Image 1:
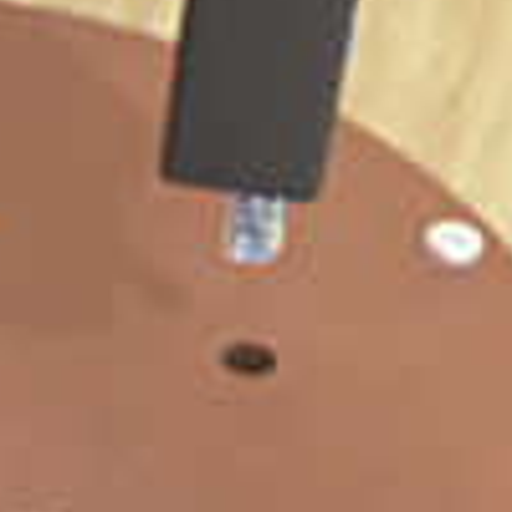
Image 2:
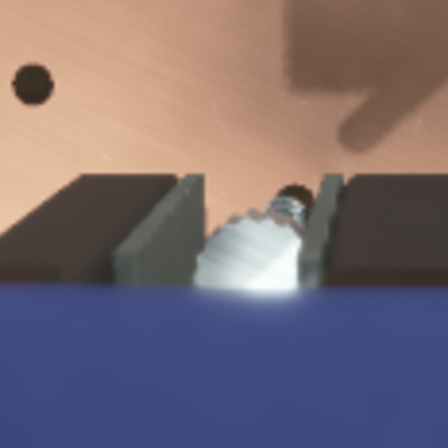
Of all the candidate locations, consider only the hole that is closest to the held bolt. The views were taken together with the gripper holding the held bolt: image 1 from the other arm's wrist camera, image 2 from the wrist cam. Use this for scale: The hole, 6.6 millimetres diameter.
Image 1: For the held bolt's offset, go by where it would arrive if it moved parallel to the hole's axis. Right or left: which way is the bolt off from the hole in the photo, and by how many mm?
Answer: Left, 2 mm
